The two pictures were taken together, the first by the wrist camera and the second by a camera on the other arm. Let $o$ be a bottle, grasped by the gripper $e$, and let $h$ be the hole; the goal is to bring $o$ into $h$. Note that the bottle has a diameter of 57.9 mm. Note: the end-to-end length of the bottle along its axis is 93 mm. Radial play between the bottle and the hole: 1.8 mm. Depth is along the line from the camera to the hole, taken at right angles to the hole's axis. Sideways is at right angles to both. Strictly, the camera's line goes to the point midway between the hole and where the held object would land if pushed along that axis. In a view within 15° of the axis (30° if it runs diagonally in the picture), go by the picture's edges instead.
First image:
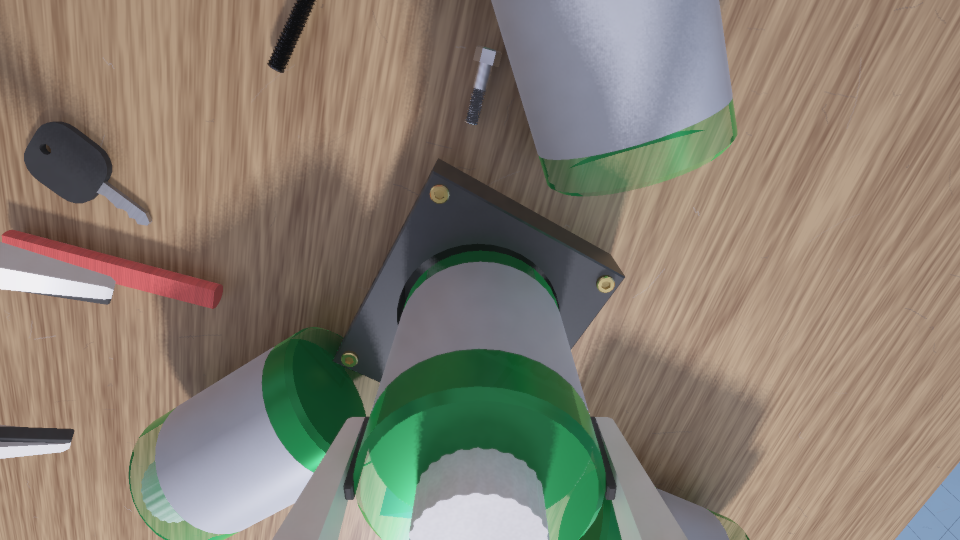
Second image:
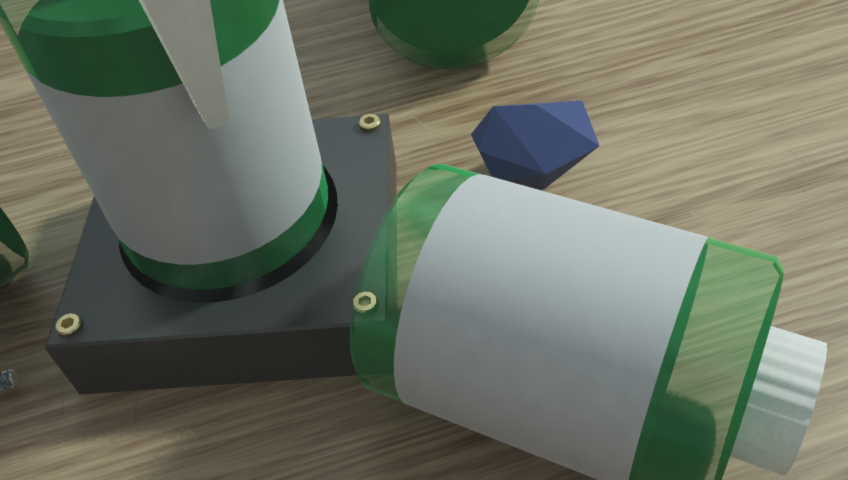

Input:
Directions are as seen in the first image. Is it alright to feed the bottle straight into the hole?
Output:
Yes. It's lined up and straight, so slide it straight in.
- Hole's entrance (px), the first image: (478, 320)
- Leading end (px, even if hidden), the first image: (481, 320)
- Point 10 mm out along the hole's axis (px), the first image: (478, 333)
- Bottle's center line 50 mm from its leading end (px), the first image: (480, 406)
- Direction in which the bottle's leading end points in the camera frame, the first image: [0.01, -0.40, 0.92]
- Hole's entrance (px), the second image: (228, 214)
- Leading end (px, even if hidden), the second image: (226, 211)
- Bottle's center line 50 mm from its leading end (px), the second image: (171, 67)
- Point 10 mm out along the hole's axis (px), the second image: (219, 189)
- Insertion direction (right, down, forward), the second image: [0.09, 0.65, 0.75]
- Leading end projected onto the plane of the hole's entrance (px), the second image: (226, 212)
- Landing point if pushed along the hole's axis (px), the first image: (481, 319)
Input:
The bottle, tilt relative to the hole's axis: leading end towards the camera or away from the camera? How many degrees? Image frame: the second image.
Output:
0°
